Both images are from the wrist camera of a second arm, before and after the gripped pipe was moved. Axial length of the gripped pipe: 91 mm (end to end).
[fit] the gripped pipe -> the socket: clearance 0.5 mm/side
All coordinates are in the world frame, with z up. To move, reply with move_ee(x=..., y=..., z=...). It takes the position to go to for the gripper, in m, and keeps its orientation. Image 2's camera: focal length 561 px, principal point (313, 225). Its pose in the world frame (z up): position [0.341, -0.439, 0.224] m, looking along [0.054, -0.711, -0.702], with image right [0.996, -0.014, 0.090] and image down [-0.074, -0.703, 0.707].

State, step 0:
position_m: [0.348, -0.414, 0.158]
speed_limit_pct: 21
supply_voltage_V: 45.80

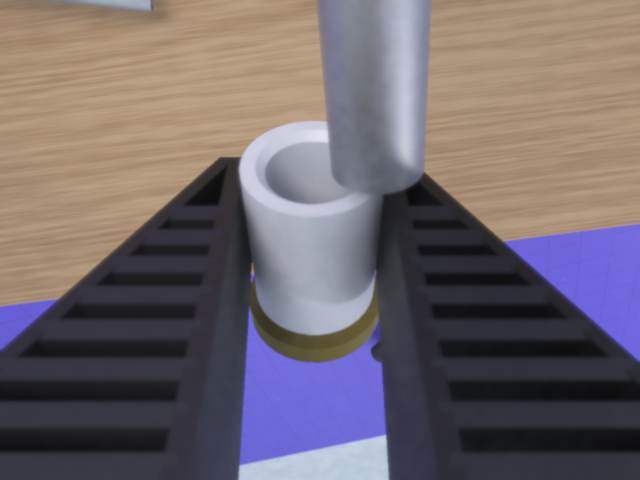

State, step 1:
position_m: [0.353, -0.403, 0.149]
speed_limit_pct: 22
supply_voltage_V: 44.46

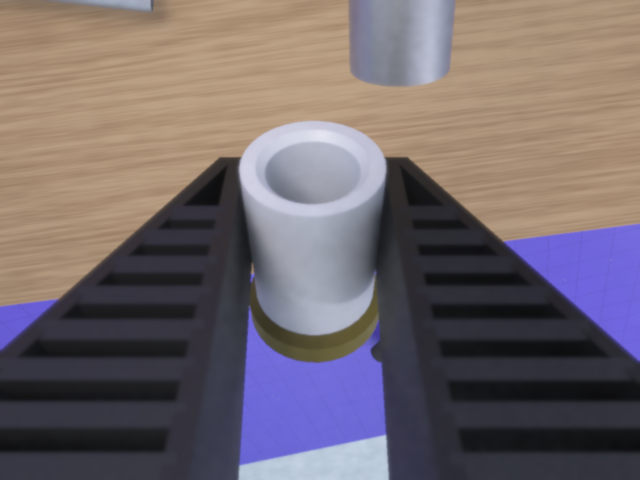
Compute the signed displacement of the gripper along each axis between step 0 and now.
[0.005, 0.011, -0.009]

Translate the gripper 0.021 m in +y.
move_ee(x=0.353, y=-0.382, z=0.149)

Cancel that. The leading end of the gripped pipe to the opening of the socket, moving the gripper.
move_ee(x=0.342, y=-0.416, z=0.151)
